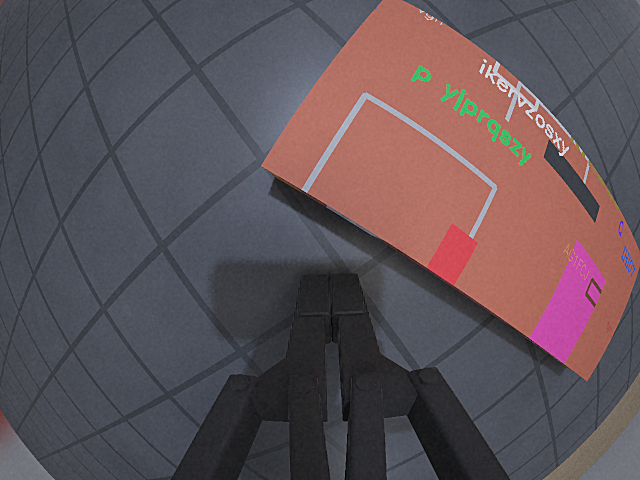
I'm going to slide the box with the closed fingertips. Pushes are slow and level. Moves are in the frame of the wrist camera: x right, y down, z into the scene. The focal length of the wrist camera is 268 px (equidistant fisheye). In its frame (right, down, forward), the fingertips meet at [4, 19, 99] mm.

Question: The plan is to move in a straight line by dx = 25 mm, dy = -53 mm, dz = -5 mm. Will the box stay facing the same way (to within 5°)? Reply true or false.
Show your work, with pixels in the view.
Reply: The push goes from [329, 289] to [396, 147].
In the view, it goes mostly up.
The center of mass is at [535, 224]. Projected to the push's height, it's at [524, 223].
The push's line passes left of the center of mass.
Pushing up, left of the center of mass, turns it clockwise.
Answer: false
